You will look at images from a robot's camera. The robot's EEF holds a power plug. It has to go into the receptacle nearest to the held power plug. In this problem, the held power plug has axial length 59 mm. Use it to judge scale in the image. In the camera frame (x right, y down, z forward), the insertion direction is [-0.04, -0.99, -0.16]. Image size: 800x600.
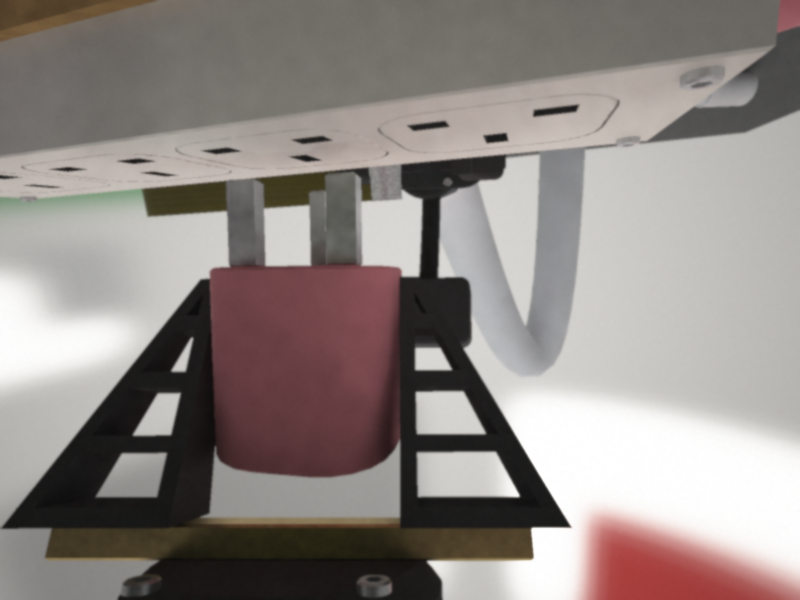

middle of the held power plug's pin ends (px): [311, 187]
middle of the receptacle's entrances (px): [289, 153]
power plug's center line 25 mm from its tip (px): [313, 295]
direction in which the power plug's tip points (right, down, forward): [-0.01, -1.00, -0.05]
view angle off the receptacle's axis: 79°
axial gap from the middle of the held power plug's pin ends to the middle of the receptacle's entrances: 8 mm
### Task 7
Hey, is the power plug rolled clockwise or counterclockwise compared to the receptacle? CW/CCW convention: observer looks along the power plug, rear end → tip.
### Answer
clockwise
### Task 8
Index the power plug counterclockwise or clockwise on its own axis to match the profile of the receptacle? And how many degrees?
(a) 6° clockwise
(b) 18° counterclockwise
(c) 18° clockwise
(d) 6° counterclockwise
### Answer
d
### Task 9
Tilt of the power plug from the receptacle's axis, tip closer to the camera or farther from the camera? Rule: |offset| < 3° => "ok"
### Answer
farther
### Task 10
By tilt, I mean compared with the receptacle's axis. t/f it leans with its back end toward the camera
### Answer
true
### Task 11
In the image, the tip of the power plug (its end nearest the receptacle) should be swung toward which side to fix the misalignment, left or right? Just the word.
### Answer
left
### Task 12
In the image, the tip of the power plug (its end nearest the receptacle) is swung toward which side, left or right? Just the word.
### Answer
right
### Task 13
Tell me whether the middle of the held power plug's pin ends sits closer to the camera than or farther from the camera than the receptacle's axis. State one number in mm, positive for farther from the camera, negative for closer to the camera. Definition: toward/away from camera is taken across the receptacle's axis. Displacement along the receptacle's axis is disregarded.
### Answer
-2
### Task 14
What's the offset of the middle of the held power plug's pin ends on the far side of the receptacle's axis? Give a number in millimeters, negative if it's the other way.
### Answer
-2
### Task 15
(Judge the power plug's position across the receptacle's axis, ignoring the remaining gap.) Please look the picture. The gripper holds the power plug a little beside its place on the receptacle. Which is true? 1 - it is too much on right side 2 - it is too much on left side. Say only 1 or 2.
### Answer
1
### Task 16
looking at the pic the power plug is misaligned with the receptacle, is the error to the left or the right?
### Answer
to the right
